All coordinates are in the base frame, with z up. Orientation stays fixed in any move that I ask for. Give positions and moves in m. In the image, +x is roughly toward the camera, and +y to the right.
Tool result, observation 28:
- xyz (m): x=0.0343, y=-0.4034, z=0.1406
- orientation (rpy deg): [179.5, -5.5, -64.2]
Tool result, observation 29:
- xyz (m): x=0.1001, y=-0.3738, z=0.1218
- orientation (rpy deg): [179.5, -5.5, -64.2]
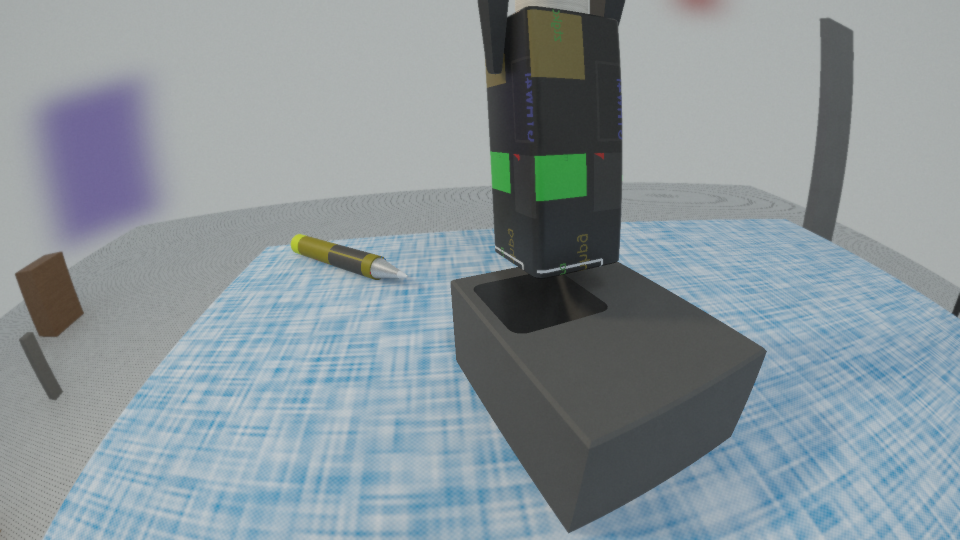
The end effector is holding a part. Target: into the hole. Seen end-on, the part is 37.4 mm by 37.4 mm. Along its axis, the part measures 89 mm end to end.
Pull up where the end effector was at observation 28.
x=0.0343, y=-0.4034, z=0.1406

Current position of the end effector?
x=0.1001, y=-0.3738, z=0.1218
